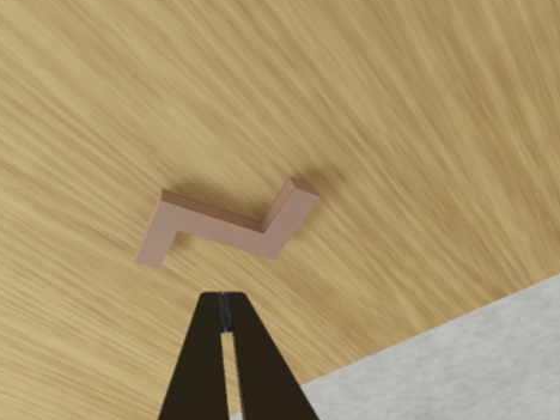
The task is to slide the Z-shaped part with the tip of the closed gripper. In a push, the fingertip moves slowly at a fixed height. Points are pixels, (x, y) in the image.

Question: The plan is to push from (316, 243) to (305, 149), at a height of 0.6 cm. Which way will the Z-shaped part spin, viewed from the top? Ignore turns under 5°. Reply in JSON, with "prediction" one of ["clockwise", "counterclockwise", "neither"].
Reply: {"prediction": "counterclockwise"}

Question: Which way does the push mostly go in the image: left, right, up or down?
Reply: up
